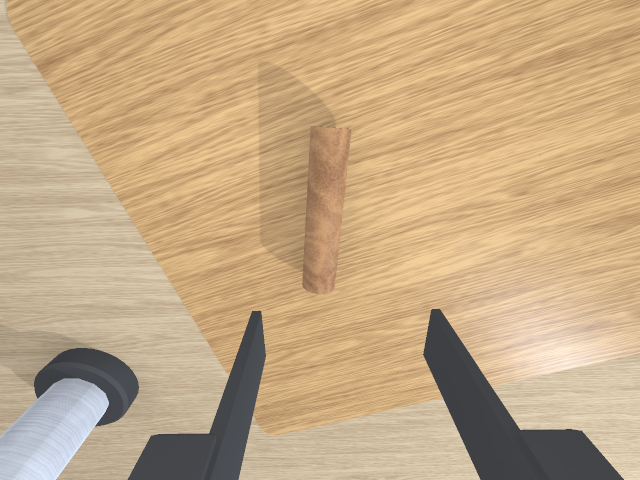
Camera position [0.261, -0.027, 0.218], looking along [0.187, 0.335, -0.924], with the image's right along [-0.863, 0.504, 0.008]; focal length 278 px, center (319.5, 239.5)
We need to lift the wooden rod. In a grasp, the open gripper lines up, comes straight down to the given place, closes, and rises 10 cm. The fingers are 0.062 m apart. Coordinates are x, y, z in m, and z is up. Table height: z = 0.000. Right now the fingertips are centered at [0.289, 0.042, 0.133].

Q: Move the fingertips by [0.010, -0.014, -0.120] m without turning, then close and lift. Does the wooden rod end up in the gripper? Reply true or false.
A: true

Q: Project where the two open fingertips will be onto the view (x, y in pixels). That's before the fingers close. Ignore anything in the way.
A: [270, 217] and [350, 217]

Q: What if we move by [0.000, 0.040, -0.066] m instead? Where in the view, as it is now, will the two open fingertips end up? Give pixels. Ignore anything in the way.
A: [317, 304] and [412, 303]

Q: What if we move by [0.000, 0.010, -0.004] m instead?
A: [279, 341] and [431, 340]

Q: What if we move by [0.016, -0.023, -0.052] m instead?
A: [232, 249] and [348, 248]

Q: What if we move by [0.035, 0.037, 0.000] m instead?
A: [247, 421] and [384, 419]
